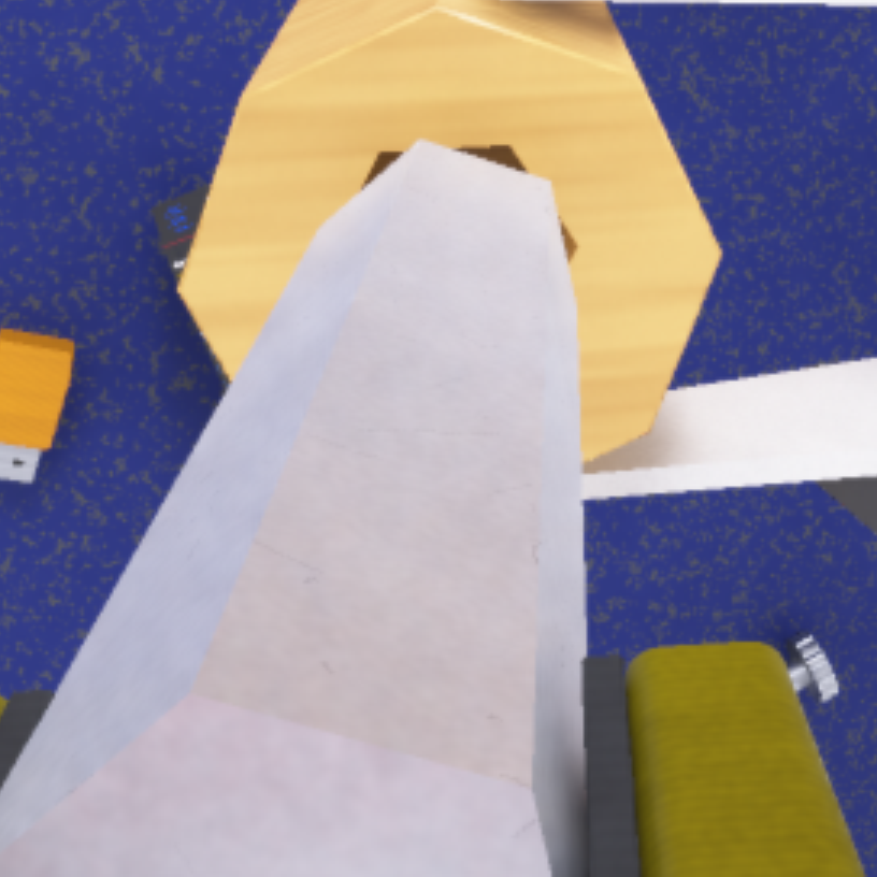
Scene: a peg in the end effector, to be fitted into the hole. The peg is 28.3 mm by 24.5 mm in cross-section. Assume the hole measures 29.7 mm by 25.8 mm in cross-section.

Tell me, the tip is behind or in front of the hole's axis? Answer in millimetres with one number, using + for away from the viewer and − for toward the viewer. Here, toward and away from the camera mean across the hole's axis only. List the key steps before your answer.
Tip at (449,267), hole at (451,254)
Gap along the axis ≈ 17.7 mm
Pushed straight in, it lands at (451,215)
Its miss has a component of 39.2 px toward the viewer
Scale that way ≈ 8.15 px/mm
Offset = 39.2 / 8.15 = 4.8 mm
Answer: -4.8
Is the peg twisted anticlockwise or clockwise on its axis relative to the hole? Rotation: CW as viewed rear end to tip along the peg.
Clockwise
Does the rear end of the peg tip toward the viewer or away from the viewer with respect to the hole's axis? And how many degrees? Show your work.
If it were straight, the peg would be seen about 20° from end-on
It's seen about 18° from end-on
Its rear end leans 20 - 18 = 2° toward the viewer, so its tip points away from the viewer
Answer: Toward, 2°
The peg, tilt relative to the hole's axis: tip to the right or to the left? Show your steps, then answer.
Tip at (449,267)
50 mm back along its center line: (401,468)
If it were straight, that would be at (441,500)
The difference has a component of 40.8 px to the left
At about 13.65 px/mm, that's 40.8 / 13.65 = 3.0 mm
Its rear end leans asin(3.0 / 50) = 3° that way, so its tip points to the right
Answer: Right
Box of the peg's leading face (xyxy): [323, 144, 573, 387]
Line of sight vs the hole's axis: 20°
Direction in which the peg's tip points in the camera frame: [-0.05, -0.19, 0.98]
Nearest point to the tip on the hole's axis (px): (449,310)
